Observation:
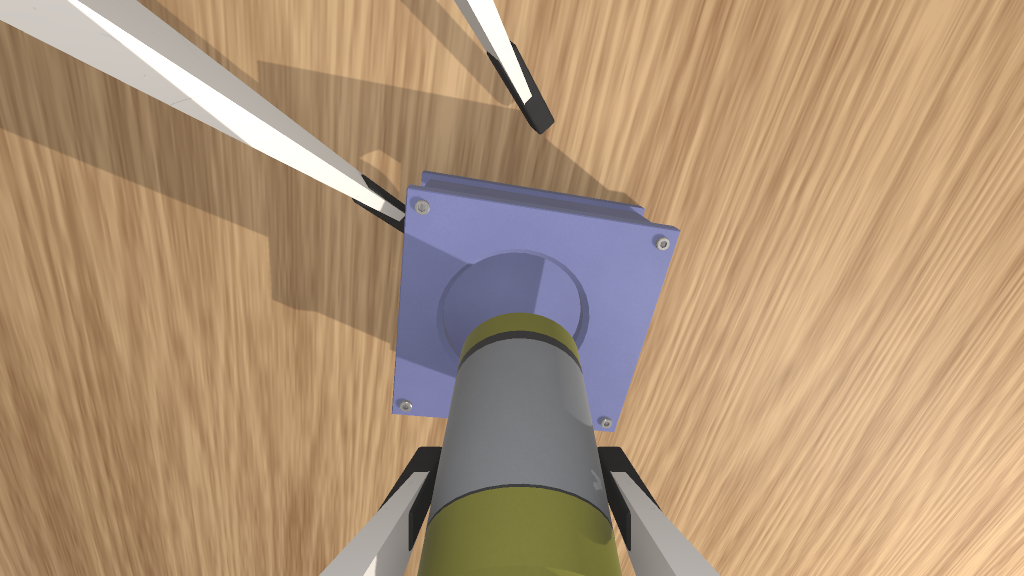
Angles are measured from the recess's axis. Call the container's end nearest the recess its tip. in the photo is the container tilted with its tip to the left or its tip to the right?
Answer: right
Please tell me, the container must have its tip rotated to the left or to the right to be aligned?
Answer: To the left.
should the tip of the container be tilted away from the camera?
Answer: yes
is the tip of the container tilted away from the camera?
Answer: no
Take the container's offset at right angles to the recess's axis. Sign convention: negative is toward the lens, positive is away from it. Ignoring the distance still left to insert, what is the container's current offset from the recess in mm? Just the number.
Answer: 12.9
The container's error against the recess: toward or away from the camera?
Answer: Away
